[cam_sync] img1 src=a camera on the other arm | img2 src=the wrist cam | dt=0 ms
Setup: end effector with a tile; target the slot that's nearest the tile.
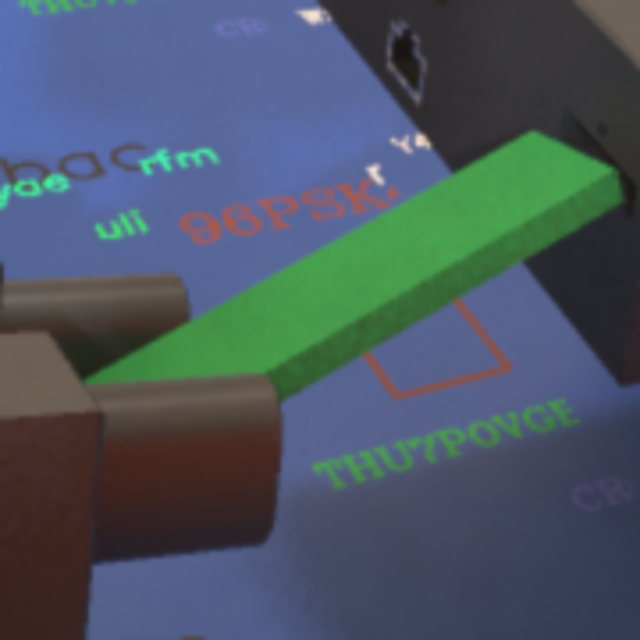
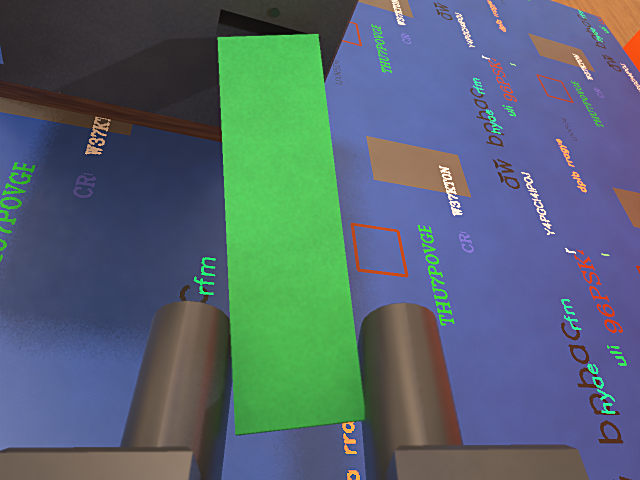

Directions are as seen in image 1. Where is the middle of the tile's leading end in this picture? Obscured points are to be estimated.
[578, 164]
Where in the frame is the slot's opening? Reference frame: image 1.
[597, 162]
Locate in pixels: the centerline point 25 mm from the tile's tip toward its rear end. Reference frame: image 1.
[438, 244]
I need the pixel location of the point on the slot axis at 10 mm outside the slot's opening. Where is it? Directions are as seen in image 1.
[537, 172]
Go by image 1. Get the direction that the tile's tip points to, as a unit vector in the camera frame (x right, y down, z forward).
[0.79, -0.44, 0.42]
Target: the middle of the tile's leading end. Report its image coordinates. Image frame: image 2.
[268, 43]
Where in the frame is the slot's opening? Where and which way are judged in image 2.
[268, 35]
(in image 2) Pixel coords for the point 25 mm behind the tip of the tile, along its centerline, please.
[277, 144]
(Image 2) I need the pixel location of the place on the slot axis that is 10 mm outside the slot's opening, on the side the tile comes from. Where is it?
[267, 62]
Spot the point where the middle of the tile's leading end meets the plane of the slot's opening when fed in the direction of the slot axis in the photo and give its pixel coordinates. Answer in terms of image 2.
[268, 34]
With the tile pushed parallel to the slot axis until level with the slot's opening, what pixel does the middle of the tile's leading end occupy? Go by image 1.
[597, 160]
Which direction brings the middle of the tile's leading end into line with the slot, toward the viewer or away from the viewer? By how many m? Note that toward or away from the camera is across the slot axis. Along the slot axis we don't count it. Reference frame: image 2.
Away, 0.0003 m
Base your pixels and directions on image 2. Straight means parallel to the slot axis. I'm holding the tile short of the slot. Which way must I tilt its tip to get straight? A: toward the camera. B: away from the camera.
B
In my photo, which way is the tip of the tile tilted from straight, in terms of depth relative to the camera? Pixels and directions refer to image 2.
Toward the camera
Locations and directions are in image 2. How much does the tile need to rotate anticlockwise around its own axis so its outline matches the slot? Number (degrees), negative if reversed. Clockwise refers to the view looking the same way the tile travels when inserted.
-16
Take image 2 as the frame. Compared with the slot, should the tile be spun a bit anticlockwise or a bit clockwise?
clockwise
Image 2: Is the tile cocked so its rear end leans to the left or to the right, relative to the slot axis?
Right
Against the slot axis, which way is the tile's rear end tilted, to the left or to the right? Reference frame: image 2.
Right
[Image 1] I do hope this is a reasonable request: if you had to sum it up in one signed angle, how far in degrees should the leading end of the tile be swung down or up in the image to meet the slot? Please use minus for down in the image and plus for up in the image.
-18°
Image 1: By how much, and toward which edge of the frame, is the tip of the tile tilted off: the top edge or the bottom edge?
18° toward the top edge
